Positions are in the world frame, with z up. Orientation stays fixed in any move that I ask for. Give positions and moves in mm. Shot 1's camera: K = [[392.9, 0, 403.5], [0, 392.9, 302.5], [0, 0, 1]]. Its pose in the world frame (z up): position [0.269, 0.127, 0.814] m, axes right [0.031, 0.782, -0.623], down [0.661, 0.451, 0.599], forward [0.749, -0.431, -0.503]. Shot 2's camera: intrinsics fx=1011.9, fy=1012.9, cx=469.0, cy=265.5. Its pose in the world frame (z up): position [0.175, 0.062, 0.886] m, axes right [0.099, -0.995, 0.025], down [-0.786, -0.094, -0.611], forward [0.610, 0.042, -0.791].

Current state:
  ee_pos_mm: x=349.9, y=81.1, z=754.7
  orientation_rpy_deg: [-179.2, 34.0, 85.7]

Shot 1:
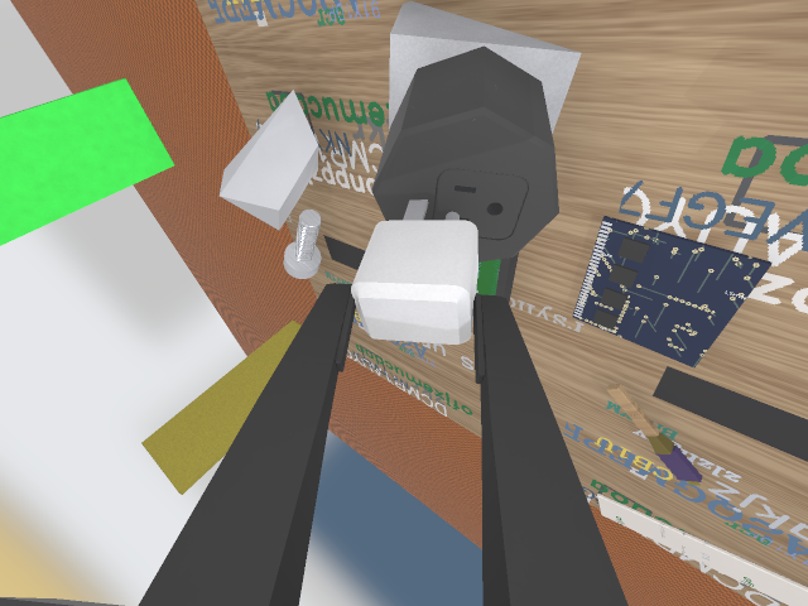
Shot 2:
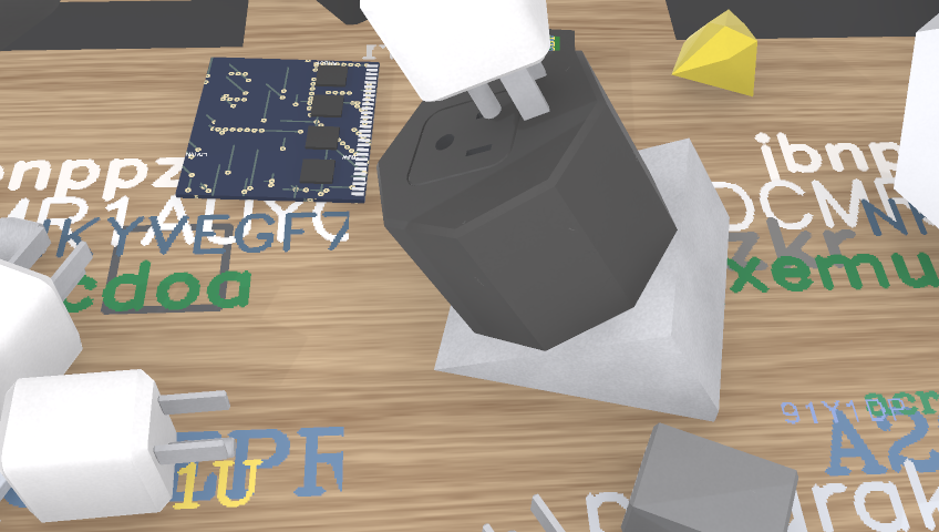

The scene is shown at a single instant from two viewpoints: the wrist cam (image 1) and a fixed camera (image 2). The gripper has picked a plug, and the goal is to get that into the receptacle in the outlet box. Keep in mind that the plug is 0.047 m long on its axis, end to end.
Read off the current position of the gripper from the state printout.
x=349.9, y=81.1, z=754.7

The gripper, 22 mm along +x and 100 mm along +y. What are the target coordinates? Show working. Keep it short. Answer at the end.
Now at x=349.9, y=81.1, z=754.7
Move by x=22.0, y=100.0, z=0.0
x: 349.9 + 22.0 = 371.9
y: 81.1 + 100.0 = 181.1
z: 754.7 + 0.0 = 754.7
Final answer: x=371.9, y=181.1, z=754.7
